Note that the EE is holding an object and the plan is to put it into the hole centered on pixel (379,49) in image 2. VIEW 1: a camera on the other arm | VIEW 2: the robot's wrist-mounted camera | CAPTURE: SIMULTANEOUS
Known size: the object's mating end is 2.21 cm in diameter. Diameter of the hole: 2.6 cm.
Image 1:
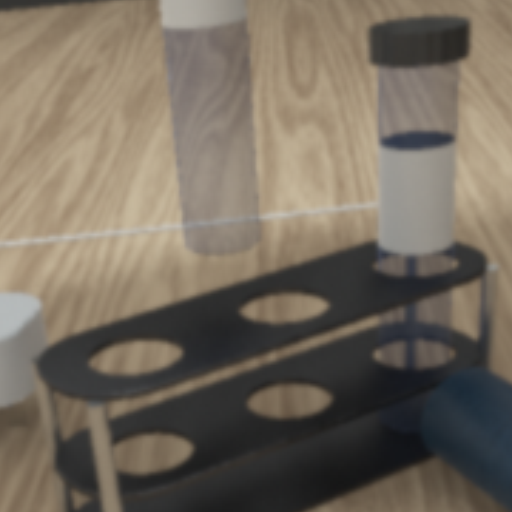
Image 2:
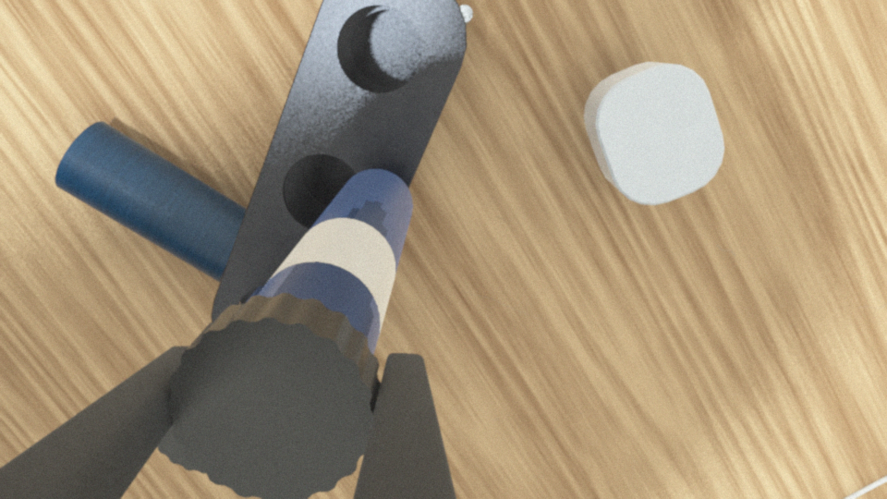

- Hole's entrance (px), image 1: (135, 353)
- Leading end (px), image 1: (222, 244)
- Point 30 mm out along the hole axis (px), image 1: (121, 246)
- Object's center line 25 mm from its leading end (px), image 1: (215, 157)
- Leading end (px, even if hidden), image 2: (376, 204)
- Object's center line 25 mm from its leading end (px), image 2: (366, 225)
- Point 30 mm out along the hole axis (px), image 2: (366, 51)
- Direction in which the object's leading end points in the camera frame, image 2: [0.02, -0.29, 0.96]
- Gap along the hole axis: 16 mm
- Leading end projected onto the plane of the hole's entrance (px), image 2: (382, 193)
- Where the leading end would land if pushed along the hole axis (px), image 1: (227, 295)
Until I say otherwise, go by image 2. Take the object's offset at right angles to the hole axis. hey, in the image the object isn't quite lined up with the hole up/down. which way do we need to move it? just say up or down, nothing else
up
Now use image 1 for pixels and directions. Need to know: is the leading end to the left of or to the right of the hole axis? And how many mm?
28 mm right
